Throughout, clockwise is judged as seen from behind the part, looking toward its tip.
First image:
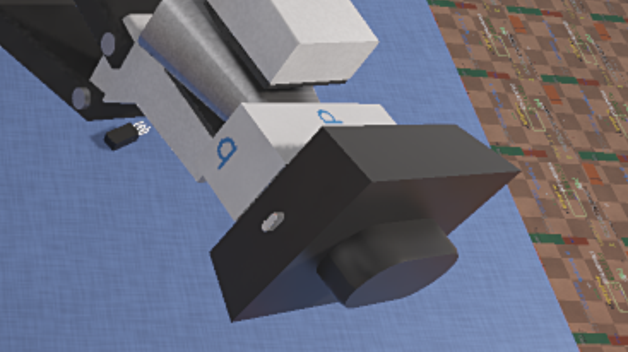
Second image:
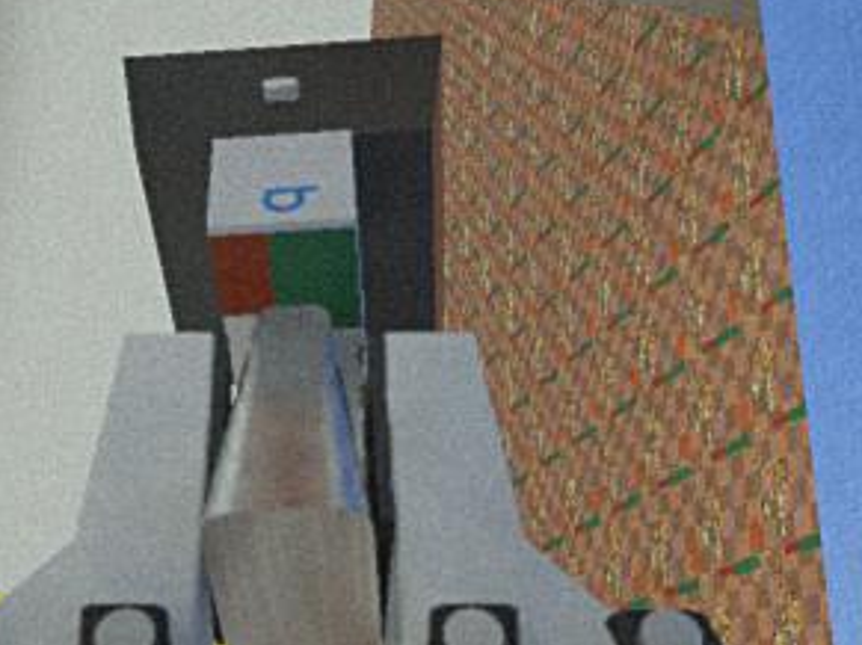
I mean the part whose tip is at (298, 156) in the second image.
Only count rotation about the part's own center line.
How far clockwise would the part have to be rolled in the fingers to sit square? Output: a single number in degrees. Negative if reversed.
5
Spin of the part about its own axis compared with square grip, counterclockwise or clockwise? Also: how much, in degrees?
5 deg counterclockwise
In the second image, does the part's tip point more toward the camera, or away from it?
Away
